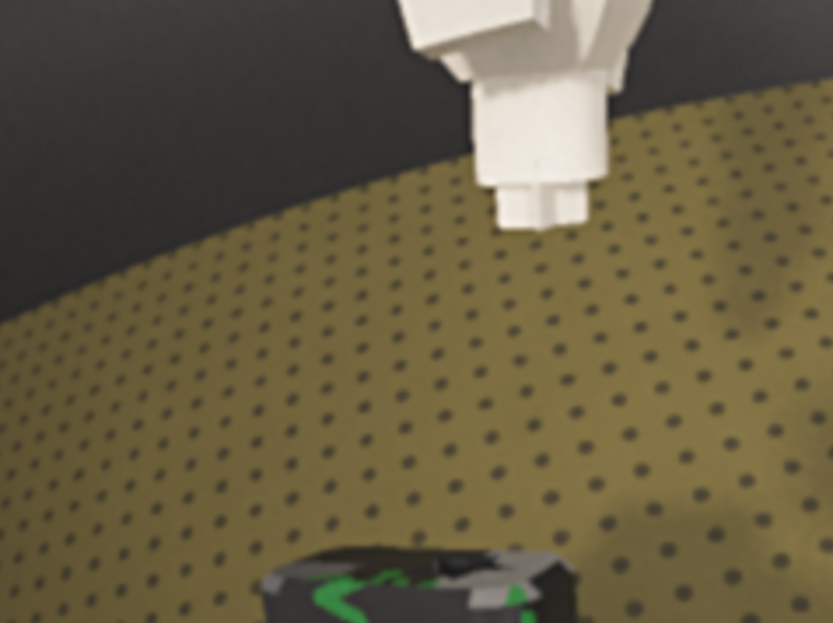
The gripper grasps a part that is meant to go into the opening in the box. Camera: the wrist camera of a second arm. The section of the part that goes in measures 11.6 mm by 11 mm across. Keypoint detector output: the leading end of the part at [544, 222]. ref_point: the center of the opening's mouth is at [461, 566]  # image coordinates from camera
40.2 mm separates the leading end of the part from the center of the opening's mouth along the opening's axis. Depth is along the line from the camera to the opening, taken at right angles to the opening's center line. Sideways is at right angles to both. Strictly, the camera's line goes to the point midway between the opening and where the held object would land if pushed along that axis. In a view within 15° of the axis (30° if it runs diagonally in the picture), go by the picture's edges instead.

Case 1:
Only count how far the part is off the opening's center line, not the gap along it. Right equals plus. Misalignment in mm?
11.4 mm
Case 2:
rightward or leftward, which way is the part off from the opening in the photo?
rightward
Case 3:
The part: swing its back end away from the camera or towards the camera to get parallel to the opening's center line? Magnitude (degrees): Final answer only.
19 deg away
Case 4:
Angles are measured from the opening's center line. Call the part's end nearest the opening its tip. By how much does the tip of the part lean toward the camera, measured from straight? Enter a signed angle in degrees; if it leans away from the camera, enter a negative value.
-19°
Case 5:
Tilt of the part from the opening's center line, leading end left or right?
Right
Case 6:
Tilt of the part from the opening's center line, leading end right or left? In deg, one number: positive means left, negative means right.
-6
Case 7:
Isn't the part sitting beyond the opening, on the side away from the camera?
Yes
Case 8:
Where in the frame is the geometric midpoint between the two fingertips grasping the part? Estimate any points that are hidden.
[528, 72]
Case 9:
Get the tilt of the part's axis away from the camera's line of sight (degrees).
80
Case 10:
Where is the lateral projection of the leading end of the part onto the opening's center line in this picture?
[451, 191]
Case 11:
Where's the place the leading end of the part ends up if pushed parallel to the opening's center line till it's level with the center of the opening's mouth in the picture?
[552, 528]
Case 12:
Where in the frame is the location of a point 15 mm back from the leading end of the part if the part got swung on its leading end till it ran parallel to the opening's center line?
[548, 112]
